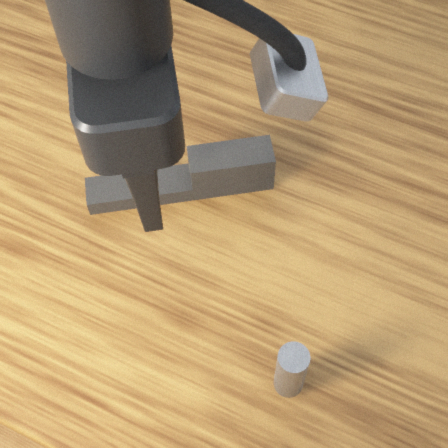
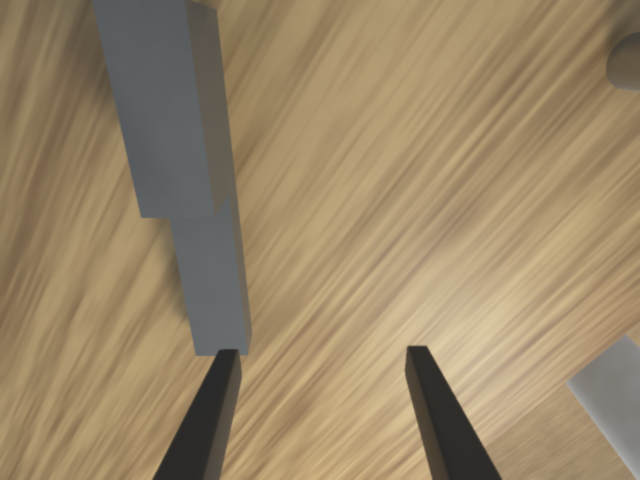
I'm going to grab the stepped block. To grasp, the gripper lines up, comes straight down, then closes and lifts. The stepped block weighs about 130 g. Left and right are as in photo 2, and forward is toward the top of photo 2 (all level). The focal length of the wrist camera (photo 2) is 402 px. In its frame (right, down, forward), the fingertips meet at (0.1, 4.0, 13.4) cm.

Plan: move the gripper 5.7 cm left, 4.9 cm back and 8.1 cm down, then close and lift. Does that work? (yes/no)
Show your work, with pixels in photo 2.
Open fingertips: (171, 327) and (268, 325)
Their height above the table: 0.6 cm
Way in: clear.
The fingers overlap it by 1.1 cm from their tips.
Width at the pads: 2.8 cm
Once gripped, the pads press on it head-on.
Weight: about 130 g
Center of mass: (193, 175), 9.1 cm horizontally from the middle of where it's gripped
The pads can hold that.
Answer: yes
